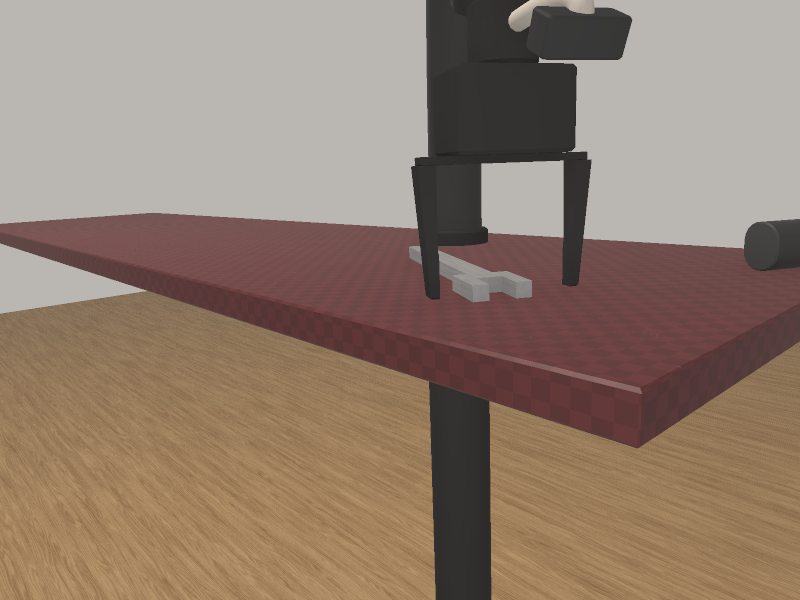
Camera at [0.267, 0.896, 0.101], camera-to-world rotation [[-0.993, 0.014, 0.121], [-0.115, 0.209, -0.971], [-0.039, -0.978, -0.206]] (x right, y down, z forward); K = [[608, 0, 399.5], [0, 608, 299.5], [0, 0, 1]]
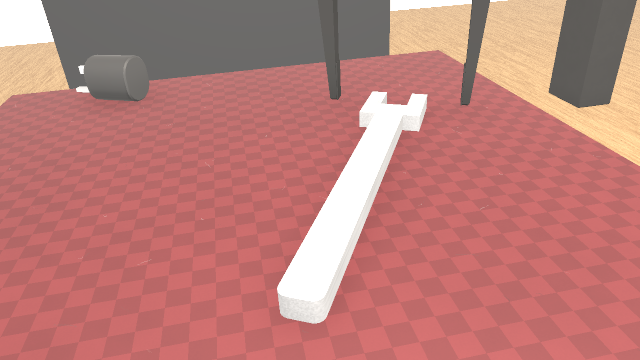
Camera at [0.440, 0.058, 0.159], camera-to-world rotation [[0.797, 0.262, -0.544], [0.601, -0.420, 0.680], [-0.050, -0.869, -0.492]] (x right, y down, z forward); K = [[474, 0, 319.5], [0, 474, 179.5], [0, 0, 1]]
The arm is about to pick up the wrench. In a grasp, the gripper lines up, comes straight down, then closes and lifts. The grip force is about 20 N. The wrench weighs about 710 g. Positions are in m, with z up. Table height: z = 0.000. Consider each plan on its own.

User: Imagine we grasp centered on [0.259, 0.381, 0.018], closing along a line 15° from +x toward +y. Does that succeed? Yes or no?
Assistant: No

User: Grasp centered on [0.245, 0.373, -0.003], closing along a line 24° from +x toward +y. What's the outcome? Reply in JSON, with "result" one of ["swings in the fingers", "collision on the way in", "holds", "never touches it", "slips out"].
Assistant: {"result": "collision on the way in"}
